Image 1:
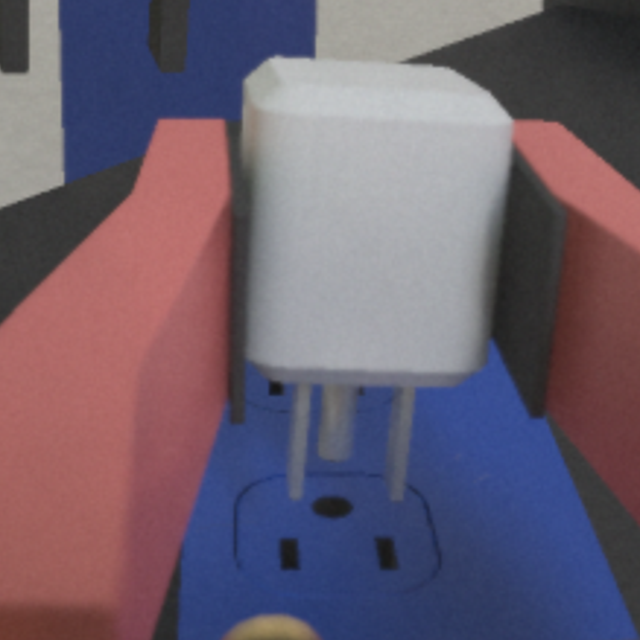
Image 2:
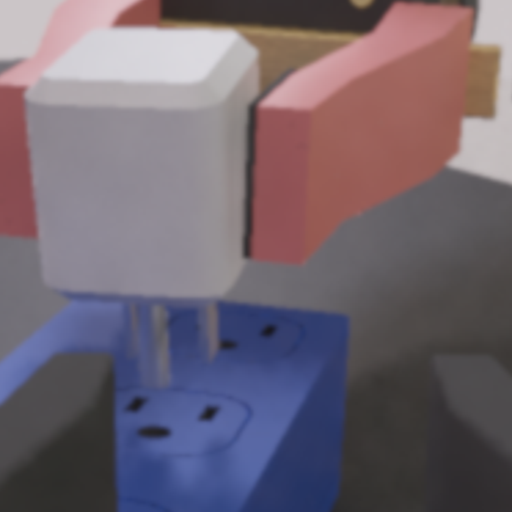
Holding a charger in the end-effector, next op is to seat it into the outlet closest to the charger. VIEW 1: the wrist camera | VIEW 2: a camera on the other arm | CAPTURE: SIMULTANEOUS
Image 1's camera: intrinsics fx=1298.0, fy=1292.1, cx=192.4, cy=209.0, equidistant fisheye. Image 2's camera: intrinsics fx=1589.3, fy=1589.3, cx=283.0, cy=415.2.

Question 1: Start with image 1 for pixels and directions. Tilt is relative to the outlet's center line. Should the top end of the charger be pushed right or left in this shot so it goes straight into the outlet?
Left.
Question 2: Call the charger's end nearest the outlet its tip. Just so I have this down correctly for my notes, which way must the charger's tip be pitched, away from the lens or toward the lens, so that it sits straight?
Away
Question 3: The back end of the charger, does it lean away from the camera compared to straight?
Yes
